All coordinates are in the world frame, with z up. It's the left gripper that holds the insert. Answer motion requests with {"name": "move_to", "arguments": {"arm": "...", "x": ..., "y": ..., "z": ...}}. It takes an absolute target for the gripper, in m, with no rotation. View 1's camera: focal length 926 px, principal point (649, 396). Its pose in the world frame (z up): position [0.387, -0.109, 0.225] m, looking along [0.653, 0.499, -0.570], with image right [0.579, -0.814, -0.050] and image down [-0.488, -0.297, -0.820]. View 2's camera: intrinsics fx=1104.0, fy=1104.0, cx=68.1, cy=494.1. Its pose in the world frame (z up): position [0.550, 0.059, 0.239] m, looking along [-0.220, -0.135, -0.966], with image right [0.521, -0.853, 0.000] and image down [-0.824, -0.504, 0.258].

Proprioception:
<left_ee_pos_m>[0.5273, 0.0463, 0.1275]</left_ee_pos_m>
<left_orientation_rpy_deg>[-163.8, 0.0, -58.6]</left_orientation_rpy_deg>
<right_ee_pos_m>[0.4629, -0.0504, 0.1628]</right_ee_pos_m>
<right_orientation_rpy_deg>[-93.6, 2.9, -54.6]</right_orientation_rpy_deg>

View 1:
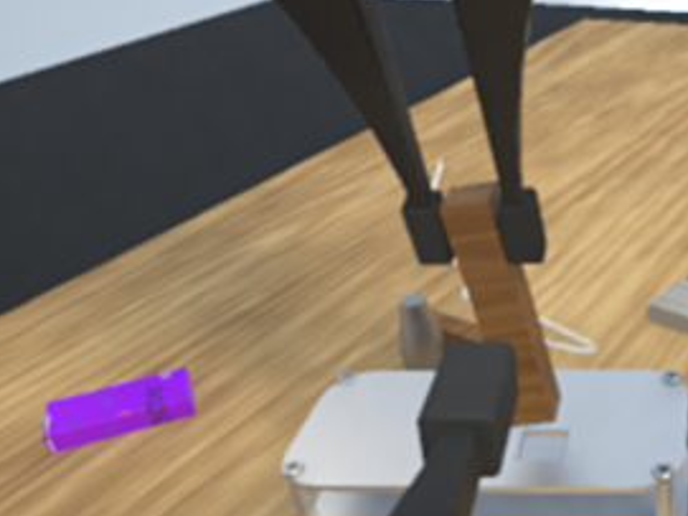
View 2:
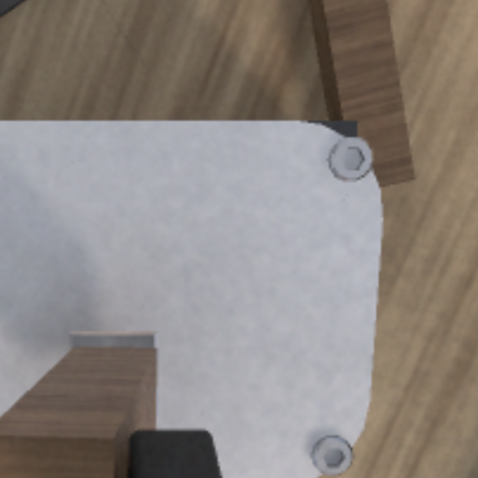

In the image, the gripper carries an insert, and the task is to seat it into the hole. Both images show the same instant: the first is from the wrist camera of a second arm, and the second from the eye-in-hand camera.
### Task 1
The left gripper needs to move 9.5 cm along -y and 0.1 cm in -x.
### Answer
{"name": "move_to", "arguments": {"arm": "left", "x": 0.5263, "y": -0.0487, "z": 0.1275}}
